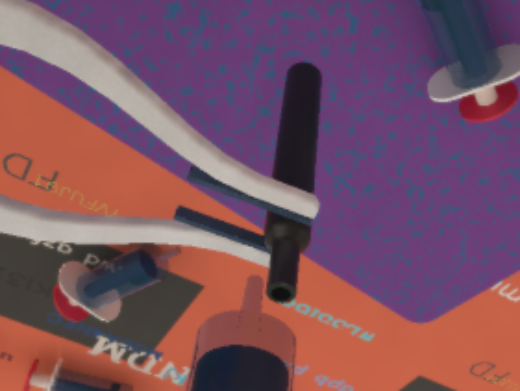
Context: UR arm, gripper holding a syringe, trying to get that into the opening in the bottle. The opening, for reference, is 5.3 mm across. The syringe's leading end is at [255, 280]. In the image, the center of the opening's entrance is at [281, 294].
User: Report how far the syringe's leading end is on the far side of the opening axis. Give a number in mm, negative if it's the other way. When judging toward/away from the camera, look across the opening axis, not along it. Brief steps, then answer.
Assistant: Tip at [255, 280], opening at [281, 294]
Gap along the axis ≈ 7.5 mm
Pushed straight in, it lands at [258, 258]
Its miss has a component of 33.4 px to the near side
Scale that way ≈ 2.71 px/mm
Offset = 33.4 / 2.71 = 12.3 mm
=> -12.3
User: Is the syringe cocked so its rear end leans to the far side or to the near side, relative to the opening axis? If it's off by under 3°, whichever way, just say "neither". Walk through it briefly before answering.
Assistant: Tip at [255, 280]
20 mm back along its center line: [245, 348]
If it were straight, that would be at [245, 347]
The difference has a component of 1.3 px to the far side
At about 2.82 px/mm, that's 1.3 / 2.82 = 0.5 mm
Its rear end leans asin(0.5 / 20) = 1° that way, so its tip points to the near side
=> neither
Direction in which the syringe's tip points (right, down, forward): [0.00, -0.70, 0.71]
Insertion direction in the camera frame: [0.00, -0.68, 0.73]
